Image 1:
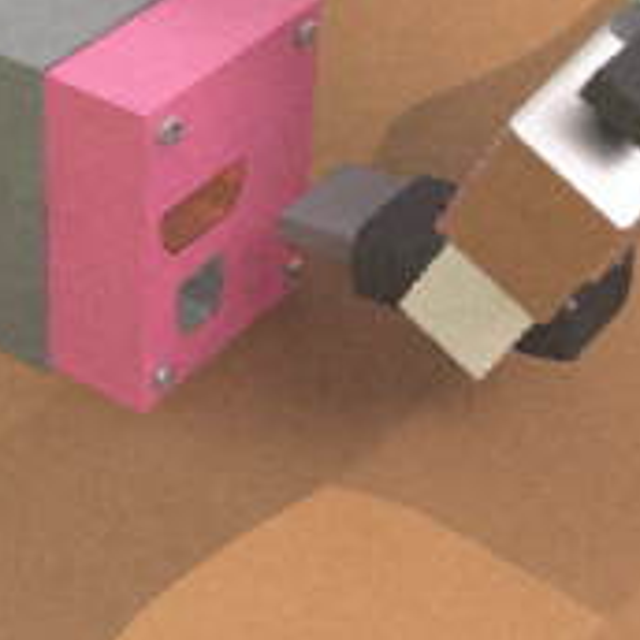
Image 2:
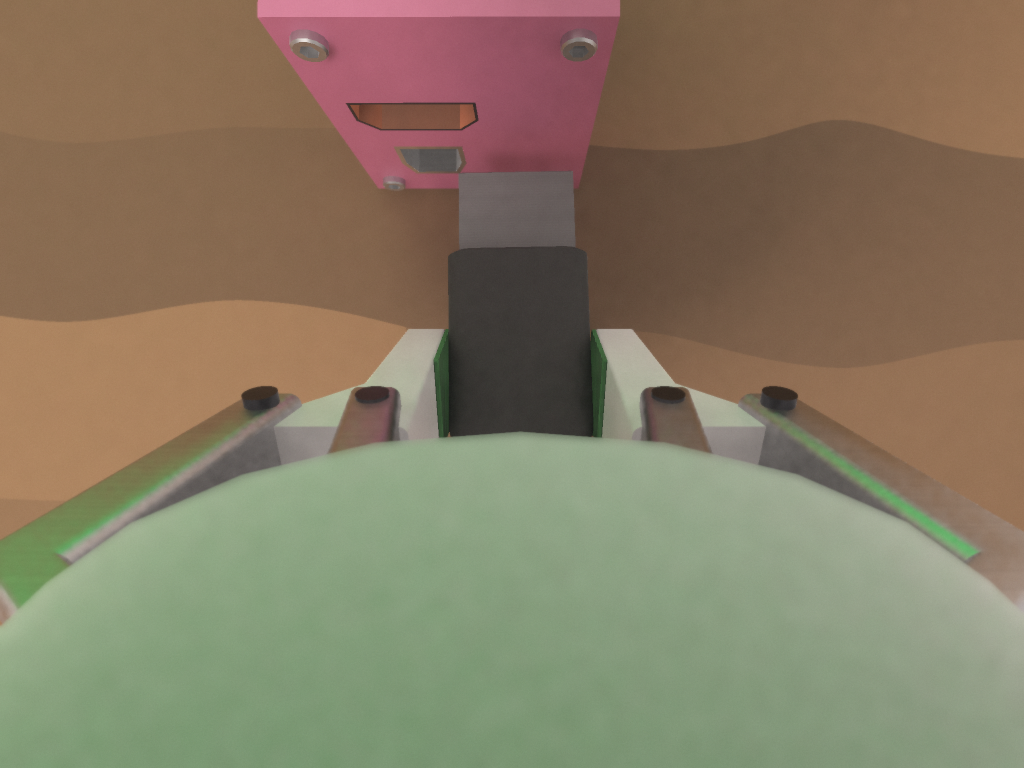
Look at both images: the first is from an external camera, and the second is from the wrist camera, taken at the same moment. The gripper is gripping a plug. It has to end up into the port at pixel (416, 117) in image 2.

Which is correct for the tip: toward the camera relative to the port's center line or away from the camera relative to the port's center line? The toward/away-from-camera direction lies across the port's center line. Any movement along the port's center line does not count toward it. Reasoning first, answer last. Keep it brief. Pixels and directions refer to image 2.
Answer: Image 2: tip at (516, 181), port at (416, 117)
Image 1: tip at (311, 208), port at (203, 209)
Let g be the gap along the axis, d the offset away from image 2's camera, and s the offset to the right in image 2
s ≈ 20.2 mm
In image 2 it looks 10.3 mm out along the axis: 0.89 g + 0.45 d - 0.04 s = 10.3
In image 1 it looks -8.5 mm across the axis (down is positive): 0.83 d - 0.56 s = -8.5
Solving: g = 10.8 mm, d = 3.4 mm
Final answer: away
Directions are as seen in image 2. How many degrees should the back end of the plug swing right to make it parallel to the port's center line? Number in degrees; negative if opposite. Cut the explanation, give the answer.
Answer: -1
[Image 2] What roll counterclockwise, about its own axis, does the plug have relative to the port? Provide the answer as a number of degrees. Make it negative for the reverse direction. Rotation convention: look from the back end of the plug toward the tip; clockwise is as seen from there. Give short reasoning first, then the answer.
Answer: Across its tip, its midline runs from (461, 182) to (570, 180)
Matched to the port, that would run from (461, 183) to (570, 180)
So it's rolled about 1° clockwise
Final answer: -1
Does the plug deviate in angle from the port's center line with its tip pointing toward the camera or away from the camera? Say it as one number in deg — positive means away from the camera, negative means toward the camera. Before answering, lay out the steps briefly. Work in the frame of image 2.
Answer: If it were straight, the plug would be seen about 68° from end-on
It's seen about 63° from end-on
Its back end leans 68 - 63 = 5° toward the camera, so its tip points away from the camera
Final answer: +5
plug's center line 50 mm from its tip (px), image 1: (559, 287)
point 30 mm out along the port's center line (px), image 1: (342, 271)
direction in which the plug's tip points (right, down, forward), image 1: [-0.77, -0.26, 0.59]
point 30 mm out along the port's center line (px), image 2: (415, 267)
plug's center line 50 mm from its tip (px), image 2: (521, 422)
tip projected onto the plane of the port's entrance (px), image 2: (516, 131)
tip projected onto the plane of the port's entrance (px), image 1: (263, 187)
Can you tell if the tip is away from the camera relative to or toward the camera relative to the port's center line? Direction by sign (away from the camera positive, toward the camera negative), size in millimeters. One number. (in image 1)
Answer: +18.8
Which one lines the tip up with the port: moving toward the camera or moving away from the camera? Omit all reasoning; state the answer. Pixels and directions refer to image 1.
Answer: toward
